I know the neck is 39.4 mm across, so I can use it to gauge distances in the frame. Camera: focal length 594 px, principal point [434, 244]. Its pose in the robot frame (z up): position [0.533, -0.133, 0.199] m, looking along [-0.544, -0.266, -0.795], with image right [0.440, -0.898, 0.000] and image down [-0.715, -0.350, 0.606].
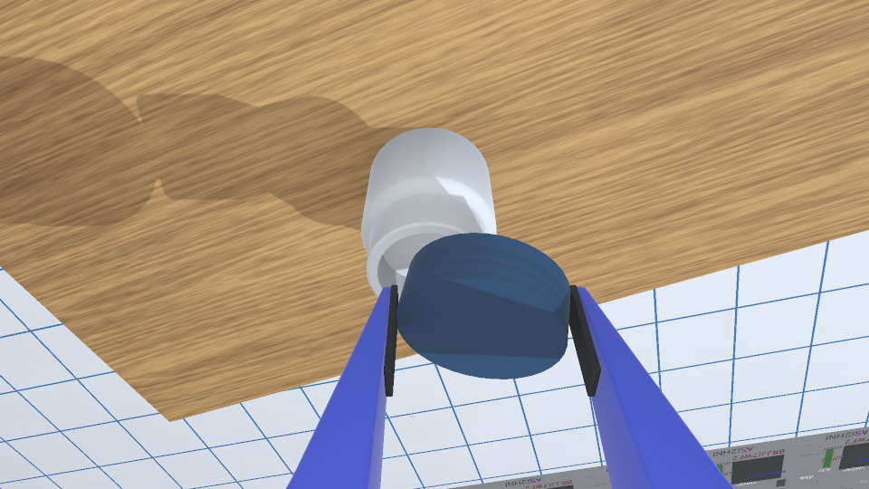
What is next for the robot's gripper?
Swing the held lid's tail end 12.0 deg right and 10.7 deg to the near side, pivoting on its leading end. Shift the held lid 17.1 mm left and 12.3 mm to the far side. Then guide it straight on.
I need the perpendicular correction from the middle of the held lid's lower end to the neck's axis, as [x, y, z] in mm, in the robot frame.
[-19.1, 8.9, 0.0]
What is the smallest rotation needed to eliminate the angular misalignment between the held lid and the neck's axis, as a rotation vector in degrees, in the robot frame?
[5, 15, 0]
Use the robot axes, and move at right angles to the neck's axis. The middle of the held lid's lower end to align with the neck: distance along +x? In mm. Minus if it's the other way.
-19.1
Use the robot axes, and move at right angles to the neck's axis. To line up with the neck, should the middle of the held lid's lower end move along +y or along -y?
+y
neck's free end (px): [428, 274]
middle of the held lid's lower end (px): [487, 288]
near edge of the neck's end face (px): [424, 225]
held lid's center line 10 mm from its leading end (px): [482, 318]
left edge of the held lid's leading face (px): [408, 278]
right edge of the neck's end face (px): [488, 271]
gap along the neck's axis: 21.5 mm
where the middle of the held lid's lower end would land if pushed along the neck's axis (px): [482, 240]
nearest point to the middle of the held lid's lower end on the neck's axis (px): [427, 322]
